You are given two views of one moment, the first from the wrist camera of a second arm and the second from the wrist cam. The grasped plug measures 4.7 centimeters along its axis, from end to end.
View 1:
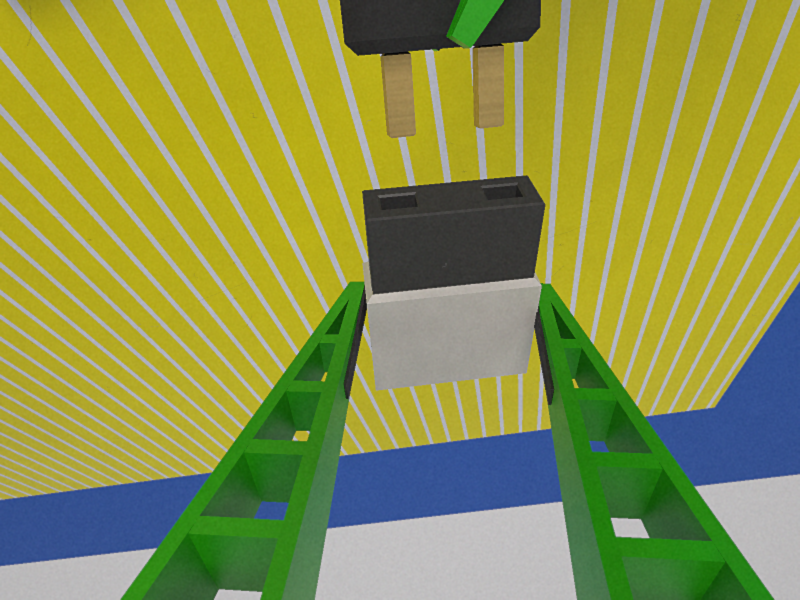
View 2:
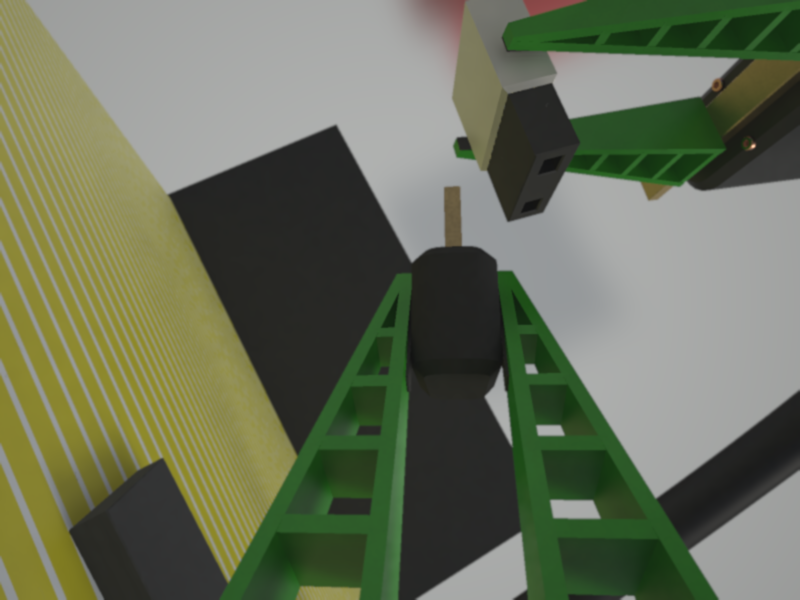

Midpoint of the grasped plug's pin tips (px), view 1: (445, 131)
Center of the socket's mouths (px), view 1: (451, 195)
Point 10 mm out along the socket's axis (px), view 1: (452, 151)
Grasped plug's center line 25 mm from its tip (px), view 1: (440, 15)
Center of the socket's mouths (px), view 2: (540, 187)
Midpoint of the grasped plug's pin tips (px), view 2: (452, 212)
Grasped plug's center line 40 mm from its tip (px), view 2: (456, 359)
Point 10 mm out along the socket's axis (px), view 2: (553, 218)
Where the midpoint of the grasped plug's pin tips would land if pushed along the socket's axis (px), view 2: (450, 205)
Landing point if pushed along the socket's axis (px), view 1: (445, 139)
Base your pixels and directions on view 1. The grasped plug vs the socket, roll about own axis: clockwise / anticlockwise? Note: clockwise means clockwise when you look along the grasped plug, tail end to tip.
Anticlockwise
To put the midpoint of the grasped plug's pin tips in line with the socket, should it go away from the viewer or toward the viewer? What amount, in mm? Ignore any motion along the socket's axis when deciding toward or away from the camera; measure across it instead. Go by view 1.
Toward, 27.0 mm
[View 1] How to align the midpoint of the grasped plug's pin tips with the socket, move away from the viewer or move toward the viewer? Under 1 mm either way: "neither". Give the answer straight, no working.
Toward
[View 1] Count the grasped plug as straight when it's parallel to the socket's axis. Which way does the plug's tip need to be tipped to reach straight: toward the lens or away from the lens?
Away from the lens, by 17°.
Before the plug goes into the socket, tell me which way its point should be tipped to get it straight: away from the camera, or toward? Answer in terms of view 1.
Away
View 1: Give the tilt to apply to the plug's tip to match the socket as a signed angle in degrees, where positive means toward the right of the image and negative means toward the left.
-4°
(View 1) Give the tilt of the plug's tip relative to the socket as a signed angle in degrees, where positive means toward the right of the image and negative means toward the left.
+4°
